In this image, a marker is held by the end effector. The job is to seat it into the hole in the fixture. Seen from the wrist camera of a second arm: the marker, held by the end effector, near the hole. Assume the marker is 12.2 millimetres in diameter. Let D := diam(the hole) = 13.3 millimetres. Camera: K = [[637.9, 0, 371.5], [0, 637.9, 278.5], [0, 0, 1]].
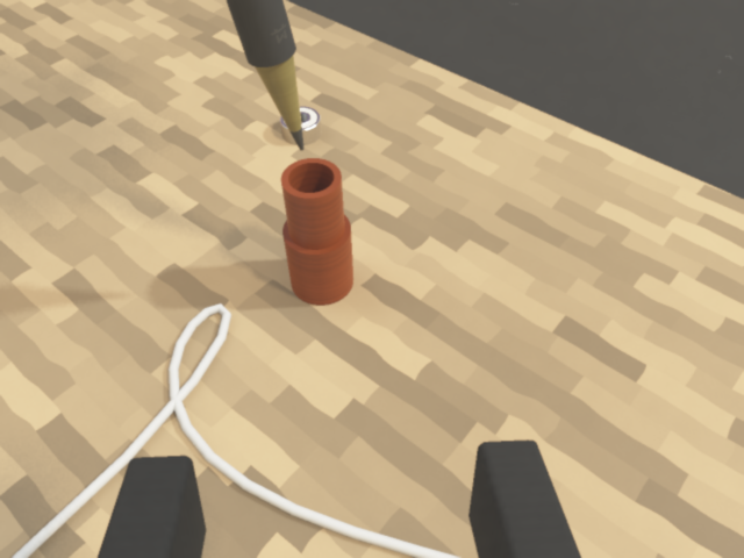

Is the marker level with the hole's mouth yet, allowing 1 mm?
no

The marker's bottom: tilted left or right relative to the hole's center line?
right

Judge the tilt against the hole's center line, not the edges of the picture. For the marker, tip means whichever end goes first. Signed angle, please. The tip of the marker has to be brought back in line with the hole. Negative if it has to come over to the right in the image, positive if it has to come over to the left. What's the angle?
9°

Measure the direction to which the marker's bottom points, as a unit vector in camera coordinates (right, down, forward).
[0.17, 0.64, 0.75]

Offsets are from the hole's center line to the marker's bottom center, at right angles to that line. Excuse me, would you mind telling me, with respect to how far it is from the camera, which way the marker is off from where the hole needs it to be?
Too near the camera

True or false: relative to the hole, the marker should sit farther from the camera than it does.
True

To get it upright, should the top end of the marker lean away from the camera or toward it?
toward

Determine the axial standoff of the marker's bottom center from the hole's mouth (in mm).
12.0 mm

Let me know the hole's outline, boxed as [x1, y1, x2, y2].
[288, 162, 334, 193]

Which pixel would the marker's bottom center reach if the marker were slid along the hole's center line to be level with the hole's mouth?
(306, 182)

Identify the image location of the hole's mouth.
(311, 177)

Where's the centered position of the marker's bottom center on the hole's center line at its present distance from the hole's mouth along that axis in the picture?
(307, 144)

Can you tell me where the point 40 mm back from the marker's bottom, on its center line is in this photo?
(257, 8)

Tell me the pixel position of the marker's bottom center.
(302, 149)
